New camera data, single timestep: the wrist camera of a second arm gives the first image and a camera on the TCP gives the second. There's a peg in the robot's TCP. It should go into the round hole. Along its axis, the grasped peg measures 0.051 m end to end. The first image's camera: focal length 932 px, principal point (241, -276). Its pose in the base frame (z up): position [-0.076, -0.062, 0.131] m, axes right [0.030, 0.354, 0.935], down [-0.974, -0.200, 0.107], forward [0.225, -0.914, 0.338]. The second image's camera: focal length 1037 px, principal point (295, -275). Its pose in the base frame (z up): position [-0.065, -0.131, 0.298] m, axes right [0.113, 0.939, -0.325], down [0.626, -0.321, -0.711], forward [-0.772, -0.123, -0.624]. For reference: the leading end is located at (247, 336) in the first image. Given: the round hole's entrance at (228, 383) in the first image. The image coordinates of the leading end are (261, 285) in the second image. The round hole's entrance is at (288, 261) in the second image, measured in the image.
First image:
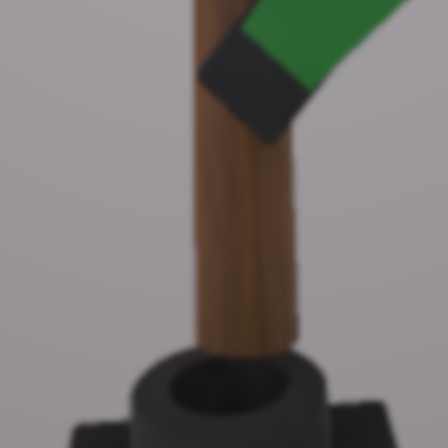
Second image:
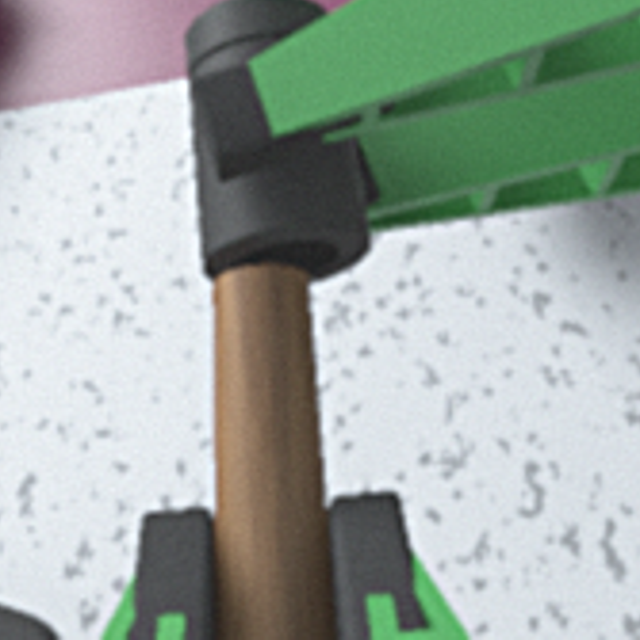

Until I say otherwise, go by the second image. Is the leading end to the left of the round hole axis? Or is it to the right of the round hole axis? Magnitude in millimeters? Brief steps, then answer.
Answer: Leading end at (261, 285), round hole at (288, 261)
Gap along the axis ≈ 3.0 mm
Pushed straight in, it lands at (258, 259)
Its miss has a component of 29.2 px left
Scale that way ≈ 8.19 px/mm
Offset = 29.2 / 8.19 = 3.6 mm
=> 3.6 mm left
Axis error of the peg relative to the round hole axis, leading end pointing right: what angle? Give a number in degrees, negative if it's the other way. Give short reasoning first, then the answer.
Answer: Leading end at (261, 285)
30 mm back along its center line: (276, 610)
If it were straight, that would be at (297, 608)
The difference has a component of 20.8 px left
At about 10.23 px/mm, that's 20.8 / 10.23 = 2.0 mm
Its back end leans asin(2.0 / 30) = 4° that way, so its leading end points right
=> 4
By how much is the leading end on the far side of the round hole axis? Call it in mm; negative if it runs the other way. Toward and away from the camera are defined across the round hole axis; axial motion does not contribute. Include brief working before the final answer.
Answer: The second image: leading end at (261, 285), round hole at (288, 261)
The first image: leading end at (247, 336), round hole at (228, 383)
Let g be the gap along the axis, d the offset away from the second image's camera, and s the offset to the right in the second image
s ≈ -3.6 mm
In the second image it looks 2.0 mm out along the axis: 0.95 g + 0.32 d = 2.0
In the first image it looks 2.3 mm across the axis (right is positive): -1.0 d + 0.03 s = 2.3
Solving: g = 2.9 mm, d = -2.4 mm
=> -2.4
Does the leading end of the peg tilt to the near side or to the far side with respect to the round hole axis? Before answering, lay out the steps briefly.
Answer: If it were straight, the peg would be seen about 72° from end-on
It's seen about 70° from end-on
Its back end leans 72 - 70 = 2° to the near side, so its leading end points to the far side
=> far side
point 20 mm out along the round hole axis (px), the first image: (219, 184)
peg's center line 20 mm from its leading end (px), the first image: (243, 144)
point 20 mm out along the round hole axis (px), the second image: (312, 452)
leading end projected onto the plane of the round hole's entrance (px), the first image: (248, 365)
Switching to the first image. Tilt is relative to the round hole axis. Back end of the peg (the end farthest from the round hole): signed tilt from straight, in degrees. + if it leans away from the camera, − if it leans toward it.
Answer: 4°
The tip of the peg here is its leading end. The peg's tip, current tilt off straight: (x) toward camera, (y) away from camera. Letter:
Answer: x
